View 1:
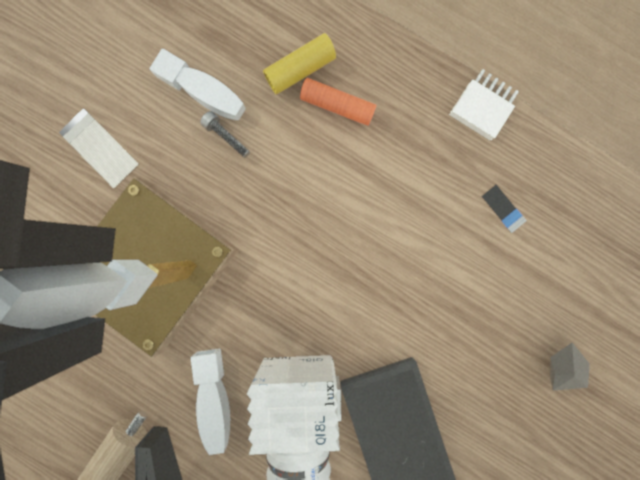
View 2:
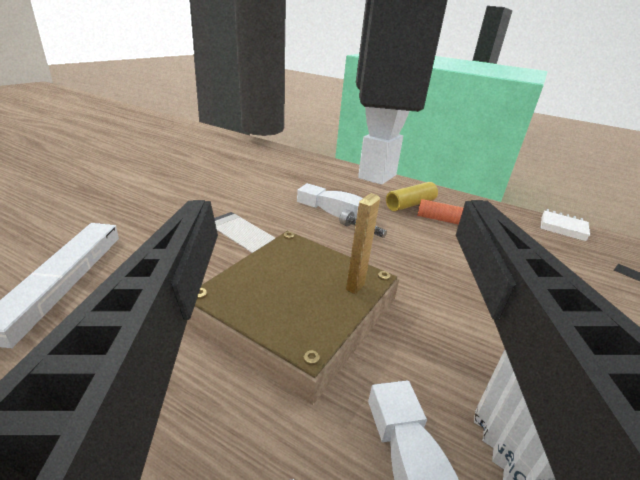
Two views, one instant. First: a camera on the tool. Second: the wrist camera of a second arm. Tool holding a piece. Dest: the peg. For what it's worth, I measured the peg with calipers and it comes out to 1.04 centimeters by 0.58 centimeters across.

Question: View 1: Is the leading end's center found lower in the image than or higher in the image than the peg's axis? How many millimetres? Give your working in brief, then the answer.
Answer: Leading end at (136, 281), peg at (145, 276)
Gap along the axis ≈ 9.7 mm
Pushed straight on, it lands at (148, 279)
Its miss has a component of 3.2 px down in the image
Scale that way ≈ 2.25 px/mm
Offset = 3.2 / 2.25 = 1.4 mm
=> lower, 1.4 mm
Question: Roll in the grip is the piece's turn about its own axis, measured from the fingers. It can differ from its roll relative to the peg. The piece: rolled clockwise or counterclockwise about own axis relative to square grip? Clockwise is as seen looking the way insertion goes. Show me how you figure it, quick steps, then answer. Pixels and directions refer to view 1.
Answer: Across its leading end, its midline runs from (125, 297) to (147, 266)
Square in the fingers, that would run from (134, 300) to (139, 263)
So it's rolled about 30° clockwise
=> clockwise
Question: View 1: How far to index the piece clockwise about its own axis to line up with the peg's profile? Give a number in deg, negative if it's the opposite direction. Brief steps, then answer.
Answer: Across its leading end, its midline runs from (125, 297) to (147, 266)
Matched to the peg, that would run from (125, 296) to (148, 266)
So it's rolled about 1° counterclockwise
=> 1
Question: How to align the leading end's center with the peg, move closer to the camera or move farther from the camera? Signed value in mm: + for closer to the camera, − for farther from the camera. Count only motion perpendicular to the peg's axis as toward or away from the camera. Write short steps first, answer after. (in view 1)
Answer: View 1: leading end at (136, 281), peg at (145, 276)
View 2: leading end at (377, 176), peg at (370, 196)
Let g be the gap along the axis, d the offset away from view 1's camera, and s the offset downward in view 1
s ≈ 1.4 mm
In view 1 it looks 3.6 mm out along the axis: 0.46 g + 0.89 d - 0.01 s = 3.6
In view 2 it looks 8.5 mm out along the axis: 0.91 g - 0.17 d - 0.37 s = 8.5
Solving: g = 9.7 mm, d = -1.0 mm
=> -1.0
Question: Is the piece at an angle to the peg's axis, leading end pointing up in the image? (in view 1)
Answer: no
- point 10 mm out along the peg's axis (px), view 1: (133, 278)
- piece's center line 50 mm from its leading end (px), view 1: (33, 293)
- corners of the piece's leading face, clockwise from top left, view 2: (357, 178), (373, 169), (396, 175), (381, 185)
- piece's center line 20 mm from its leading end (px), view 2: (385, 127)
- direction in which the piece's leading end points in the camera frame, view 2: [-0.08, 0.87, 0.49]
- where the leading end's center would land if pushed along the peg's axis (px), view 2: (373, 198)
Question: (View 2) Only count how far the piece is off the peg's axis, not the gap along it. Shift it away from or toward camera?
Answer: Away
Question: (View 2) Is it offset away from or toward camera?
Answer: Toward
